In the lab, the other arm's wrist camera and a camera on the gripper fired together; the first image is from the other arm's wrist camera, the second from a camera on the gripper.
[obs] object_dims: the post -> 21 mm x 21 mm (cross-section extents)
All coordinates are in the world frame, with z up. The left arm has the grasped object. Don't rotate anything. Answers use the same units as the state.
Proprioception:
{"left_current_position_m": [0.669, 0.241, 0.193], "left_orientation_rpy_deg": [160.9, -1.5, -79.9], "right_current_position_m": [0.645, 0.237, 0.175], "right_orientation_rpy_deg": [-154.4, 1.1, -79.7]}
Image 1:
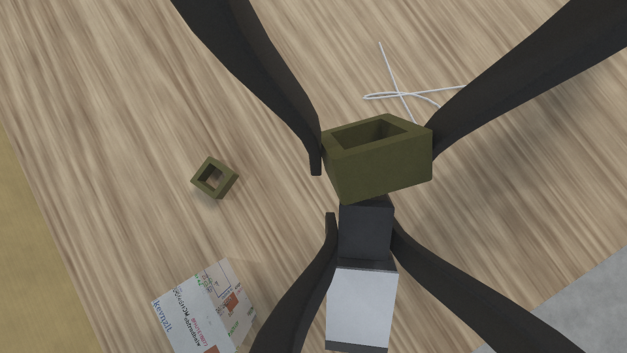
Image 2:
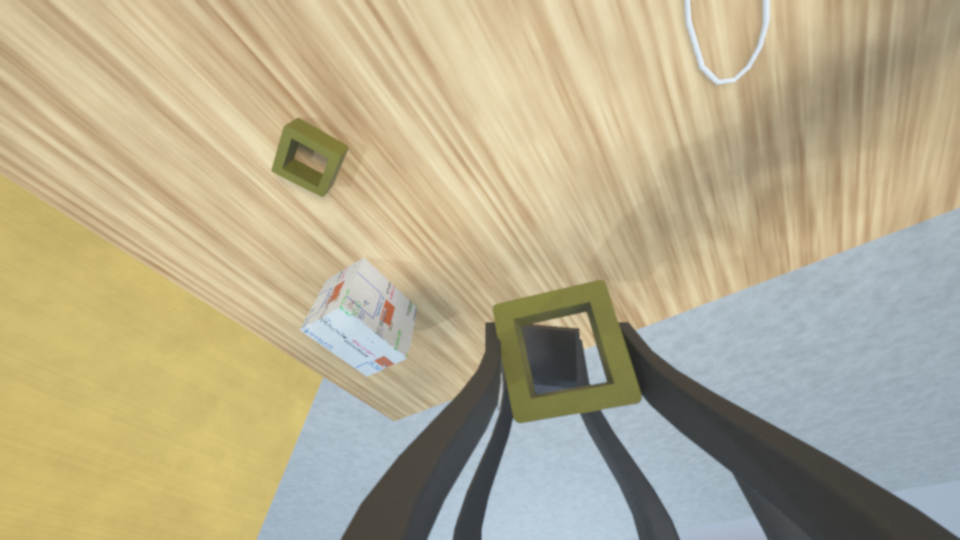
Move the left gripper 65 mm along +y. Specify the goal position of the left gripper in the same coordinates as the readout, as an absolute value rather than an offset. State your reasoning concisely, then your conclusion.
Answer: Now at [0.669, 0.241, 0.193]
Move by [0.000, 0.065, 0.000]
x: 0.669 + 0.000 = 0.669
y: 0.241 + 0.065 = 0.306
z: 0.193 + 0.000 = 0.193
Final answer: [0.669, 0.306, 0.193]
